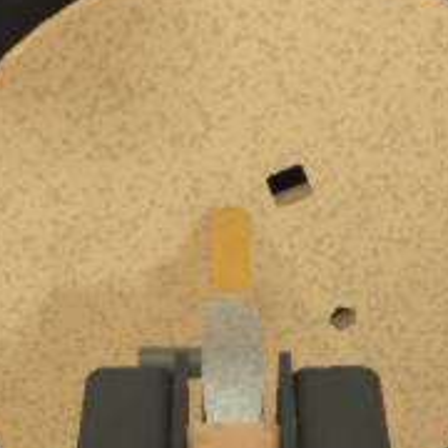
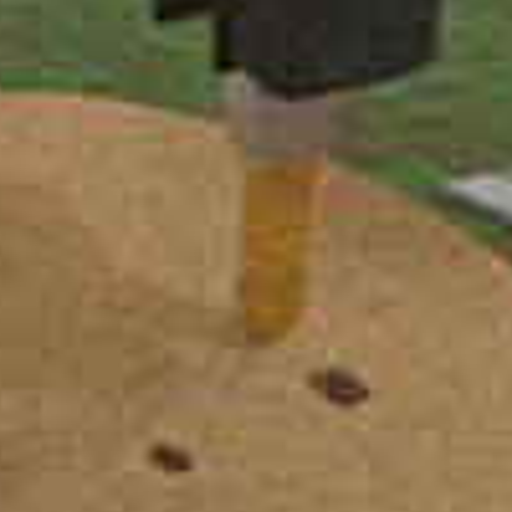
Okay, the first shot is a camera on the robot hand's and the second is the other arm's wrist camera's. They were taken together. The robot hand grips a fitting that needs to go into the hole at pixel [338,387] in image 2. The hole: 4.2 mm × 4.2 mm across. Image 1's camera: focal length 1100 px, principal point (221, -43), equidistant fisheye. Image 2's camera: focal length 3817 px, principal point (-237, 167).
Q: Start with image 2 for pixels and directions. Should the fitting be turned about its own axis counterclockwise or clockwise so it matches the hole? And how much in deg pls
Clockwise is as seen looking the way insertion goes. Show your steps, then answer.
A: Across its tip, its midline runs from (254, 336) to (281, 330)
Matched to the hole, that would run from (258, 338) to (277, 328)
So it's rolled about 20° clockwise
=> Counterclockwise, 20°

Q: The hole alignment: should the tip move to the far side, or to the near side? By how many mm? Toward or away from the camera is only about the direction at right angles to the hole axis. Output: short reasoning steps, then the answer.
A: Image 2: tip at (268, 333), hole at (338, 387)
Image 1: tip at (230, 215), hole at (289, 186)
Let g be the gap along the axis, d the offset away from image 2's camera, and s the offset to the right in image 2
s ≈ -6.0 mm
In image 2 it looks 2.0 mm out along the axis: 0.85 g + 0.53 d + 0.01 s = 2.0
In image 1 it looks 0.3 mm out along the axis: 0.49 g - 0.76 d - 0.42 s = 0.3
Solving: g = 0.4 mm, d = 3.2 mm
=> Near side, 3.2 mm
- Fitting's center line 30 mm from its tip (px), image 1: (233, 436)
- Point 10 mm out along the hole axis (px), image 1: (309, 232)
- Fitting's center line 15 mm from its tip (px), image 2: (280, 153)
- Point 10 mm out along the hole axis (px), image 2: (377, 275)
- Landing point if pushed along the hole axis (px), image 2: (266, 337)
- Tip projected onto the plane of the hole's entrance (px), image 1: (230, 213)

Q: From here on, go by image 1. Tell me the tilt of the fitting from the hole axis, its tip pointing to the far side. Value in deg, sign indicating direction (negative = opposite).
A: -7

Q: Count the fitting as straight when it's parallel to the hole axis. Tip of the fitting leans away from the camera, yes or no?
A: No
